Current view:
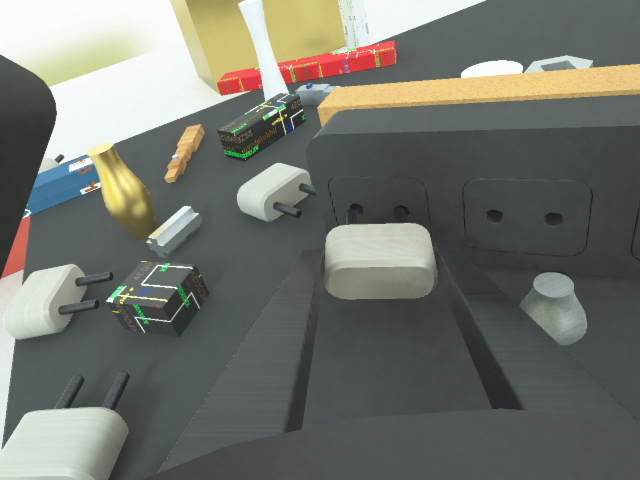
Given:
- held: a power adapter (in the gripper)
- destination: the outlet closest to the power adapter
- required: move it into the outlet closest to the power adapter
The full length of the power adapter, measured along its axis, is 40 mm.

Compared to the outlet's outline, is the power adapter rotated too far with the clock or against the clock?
with
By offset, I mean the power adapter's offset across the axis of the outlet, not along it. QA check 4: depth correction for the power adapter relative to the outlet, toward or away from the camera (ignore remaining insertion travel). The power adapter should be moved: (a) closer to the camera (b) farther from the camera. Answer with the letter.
b
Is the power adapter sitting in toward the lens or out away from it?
in
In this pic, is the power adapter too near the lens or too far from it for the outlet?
Too near
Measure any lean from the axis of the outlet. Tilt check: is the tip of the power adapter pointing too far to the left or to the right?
left
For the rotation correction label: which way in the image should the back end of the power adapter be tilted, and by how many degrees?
Left, 18°
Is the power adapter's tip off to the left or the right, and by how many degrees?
The left, 18°
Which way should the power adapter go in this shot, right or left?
It should go right.
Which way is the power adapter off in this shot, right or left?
It's off to the left.
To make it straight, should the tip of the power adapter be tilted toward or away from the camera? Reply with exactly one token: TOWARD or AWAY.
TOWARD
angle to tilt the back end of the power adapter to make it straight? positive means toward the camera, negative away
-10°
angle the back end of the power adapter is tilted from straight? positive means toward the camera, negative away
+10°
